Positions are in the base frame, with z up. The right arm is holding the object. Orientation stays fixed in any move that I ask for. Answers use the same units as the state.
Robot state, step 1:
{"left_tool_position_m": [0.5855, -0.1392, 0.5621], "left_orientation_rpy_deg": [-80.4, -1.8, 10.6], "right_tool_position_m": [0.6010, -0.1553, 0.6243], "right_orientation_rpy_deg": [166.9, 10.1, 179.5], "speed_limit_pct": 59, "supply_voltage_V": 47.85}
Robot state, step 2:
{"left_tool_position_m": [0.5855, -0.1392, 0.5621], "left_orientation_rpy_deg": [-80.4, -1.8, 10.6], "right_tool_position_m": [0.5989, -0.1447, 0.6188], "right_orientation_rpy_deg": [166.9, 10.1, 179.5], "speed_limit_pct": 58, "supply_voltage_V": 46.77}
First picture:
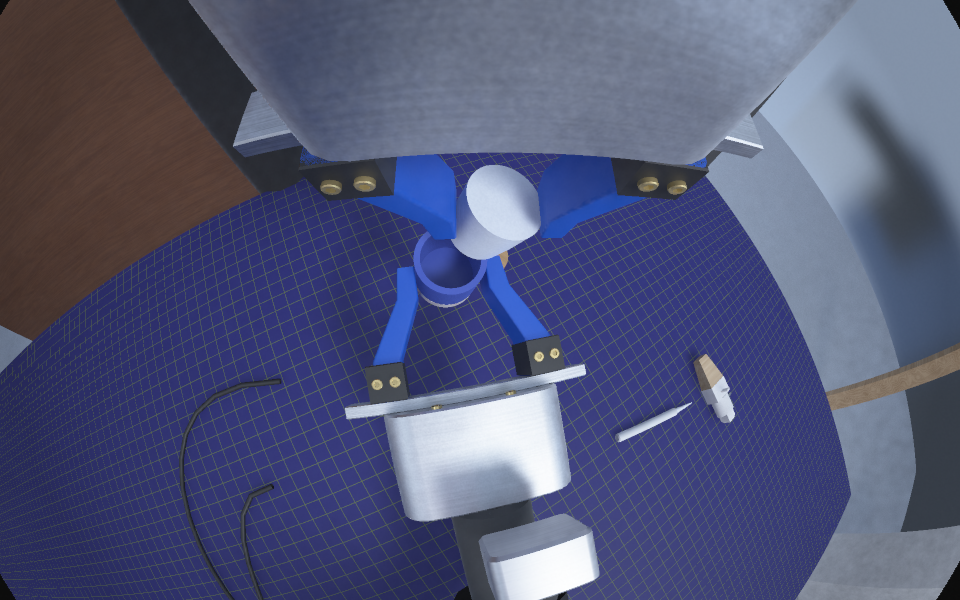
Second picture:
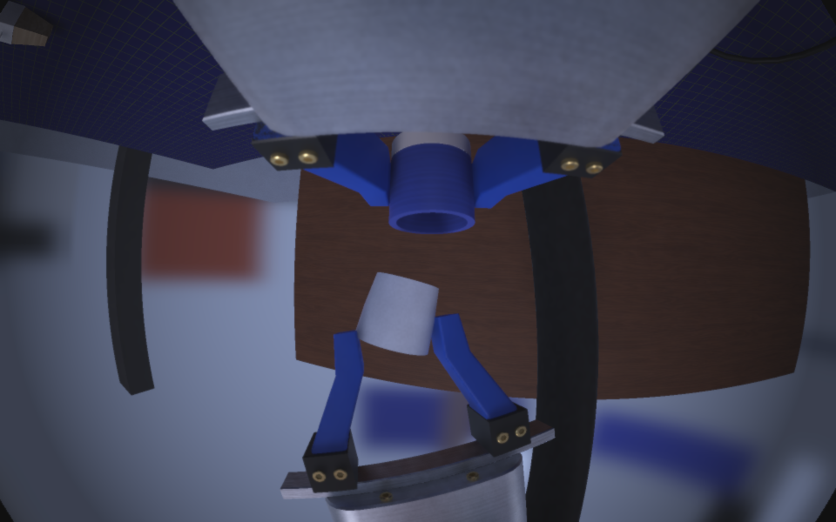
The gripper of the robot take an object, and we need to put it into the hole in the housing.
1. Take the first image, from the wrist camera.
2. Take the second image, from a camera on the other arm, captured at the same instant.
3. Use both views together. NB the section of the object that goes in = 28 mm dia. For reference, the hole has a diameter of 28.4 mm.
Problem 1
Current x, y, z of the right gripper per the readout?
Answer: [0.5989, -0.1447, 0.6188]
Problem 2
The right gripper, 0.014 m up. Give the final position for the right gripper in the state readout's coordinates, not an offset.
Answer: [0.5989, -0.1447, 0.6328]
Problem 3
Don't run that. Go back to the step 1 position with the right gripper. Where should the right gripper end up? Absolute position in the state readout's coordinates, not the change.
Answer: [0.6010, -0.1553, 0.6243]
